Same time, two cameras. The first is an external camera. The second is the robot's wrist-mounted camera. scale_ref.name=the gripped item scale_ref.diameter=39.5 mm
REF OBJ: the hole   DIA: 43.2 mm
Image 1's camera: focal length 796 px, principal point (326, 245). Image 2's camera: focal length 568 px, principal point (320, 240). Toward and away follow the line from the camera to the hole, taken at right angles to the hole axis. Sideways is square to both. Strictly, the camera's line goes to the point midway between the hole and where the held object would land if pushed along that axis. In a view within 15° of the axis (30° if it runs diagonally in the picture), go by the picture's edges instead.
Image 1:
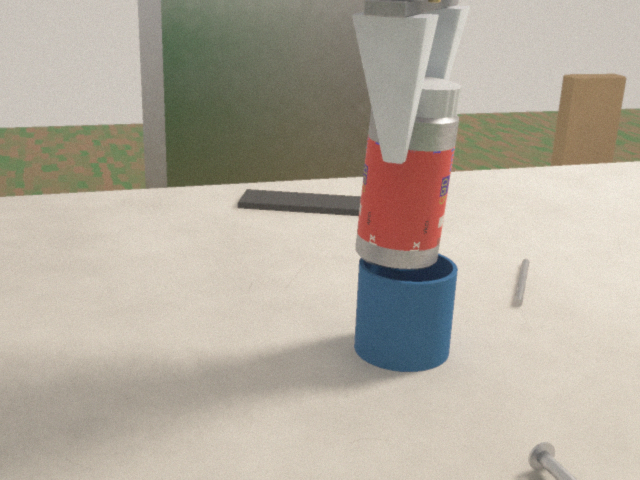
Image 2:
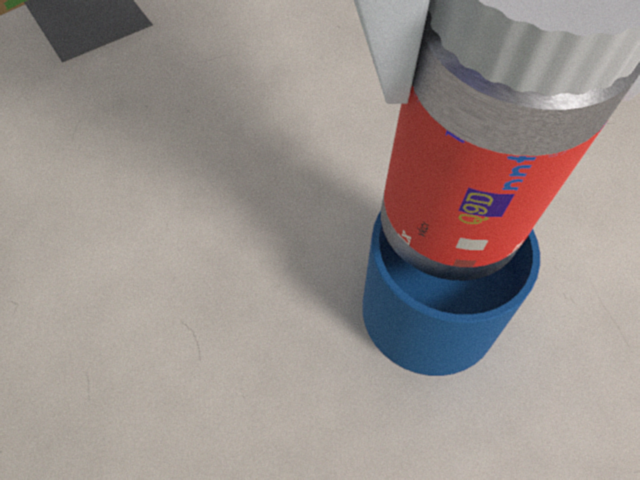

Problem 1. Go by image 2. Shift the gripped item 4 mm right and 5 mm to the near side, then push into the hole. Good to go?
Not yet. Swing the gripped item's tail end 3 degrees to the far side, pivoting on its lower end. Then make that move, and guide it straight in.
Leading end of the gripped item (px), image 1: (395, 256)
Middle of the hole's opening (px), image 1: (408, 264)
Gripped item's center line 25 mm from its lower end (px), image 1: (402, 206)
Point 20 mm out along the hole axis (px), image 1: (411, 224)
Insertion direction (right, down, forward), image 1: [-0.04, 0.94, 0.35]
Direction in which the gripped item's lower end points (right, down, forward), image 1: [-0.09, 0.93, 0.36]
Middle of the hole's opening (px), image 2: (455, 244)
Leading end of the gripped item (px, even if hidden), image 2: (449, 219)
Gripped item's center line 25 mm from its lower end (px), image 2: (471, 168)
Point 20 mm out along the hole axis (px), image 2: (471, 203)
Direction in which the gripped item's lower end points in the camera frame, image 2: [-0.01, 0.47, 0.88]
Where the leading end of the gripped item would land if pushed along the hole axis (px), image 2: (447, 226)
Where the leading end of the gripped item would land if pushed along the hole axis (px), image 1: (395, 263)
